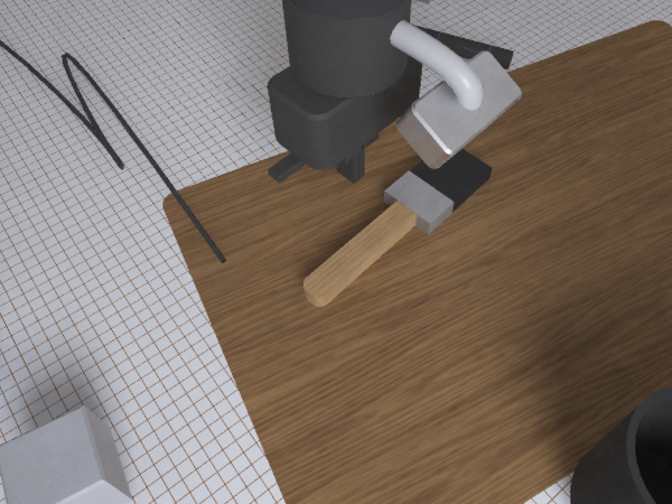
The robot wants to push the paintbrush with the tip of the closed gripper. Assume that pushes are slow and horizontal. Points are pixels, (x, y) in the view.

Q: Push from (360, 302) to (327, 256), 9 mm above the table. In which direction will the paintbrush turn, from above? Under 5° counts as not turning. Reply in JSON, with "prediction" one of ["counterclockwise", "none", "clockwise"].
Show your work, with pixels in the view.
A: In the view, it goes mostly up.
The center of mass is at (409, 210).
The push's line passes left of the center of mass.
Pushing up, left of the center of mass, turns it clockwise.
Answer: {"prediction": "clockwise"}
